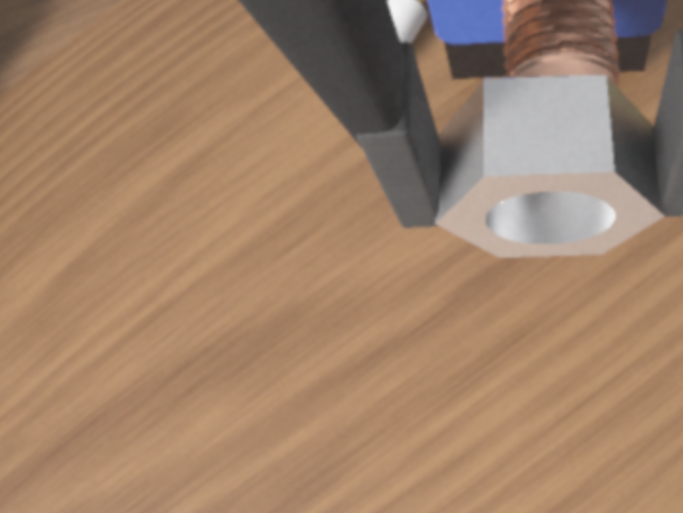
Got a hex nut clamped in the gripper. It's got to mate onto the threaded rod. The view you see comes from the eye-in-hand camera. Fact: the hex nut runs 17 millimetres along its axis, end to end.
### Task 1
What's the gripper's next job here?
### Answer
Tilt the hex nut's back end 2° further from the camera, pivoting on its leading end. Move the hex nut 3.3 mm to the right and 3.3 mm nearer to the camera. Then slide it straight on.
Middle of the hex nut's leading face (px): (546, 128)
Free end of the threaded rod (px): (563, 89)
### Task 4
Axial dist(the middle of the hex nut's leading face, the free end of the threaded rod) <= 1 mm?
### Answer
No
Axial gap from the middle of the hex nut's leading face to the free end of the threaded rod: 5.6 mm
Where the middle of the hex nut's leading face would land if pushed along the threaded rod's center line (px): (544, 100)
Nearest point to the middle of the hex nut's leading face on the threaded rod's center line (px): (565, 117)
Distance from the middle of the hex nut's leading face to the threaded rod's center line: 4.7 mm
